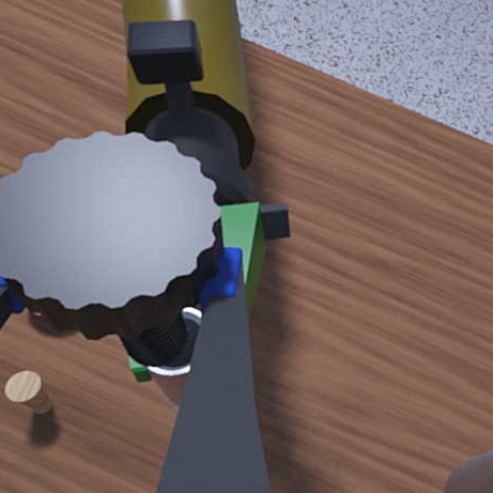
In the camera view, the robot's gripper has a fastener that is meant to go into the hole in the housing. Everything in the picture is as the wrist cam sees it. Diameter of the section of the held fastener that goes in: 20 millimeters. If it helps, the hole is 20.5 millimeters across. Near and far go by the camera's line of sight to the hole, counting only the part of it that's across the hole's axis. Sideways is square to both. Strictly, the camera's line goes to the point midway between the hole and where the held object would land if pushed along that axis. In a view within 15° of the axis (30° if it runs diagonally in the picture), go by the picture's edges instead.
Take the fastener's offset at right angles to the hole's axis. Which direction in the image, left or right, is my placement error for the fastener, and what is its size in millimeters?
Left, 5 mm
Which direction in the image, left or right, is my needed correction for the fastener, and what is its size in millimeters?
Right, 5 mm
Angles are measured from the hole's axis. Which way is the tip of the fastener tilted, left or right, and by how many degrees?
Left, 4 degrees
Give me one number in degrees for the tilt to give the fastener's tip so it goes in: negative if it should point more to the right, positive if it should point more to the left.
-4°
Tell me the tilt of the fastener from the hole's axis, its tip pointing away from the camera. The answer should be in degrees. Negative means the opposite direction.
3
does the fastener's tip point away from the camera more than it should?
yes
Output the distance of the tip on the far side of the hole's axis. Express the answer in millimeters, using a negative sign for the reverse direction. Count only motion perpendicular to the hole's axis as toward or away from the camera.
-7
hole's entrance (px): (176,339)
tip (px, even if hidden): (157,340)
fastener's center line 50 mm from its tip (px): (128,265)
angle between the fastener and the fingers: 61°
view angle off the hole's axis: 27°
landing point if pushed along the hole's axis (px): (171,362)
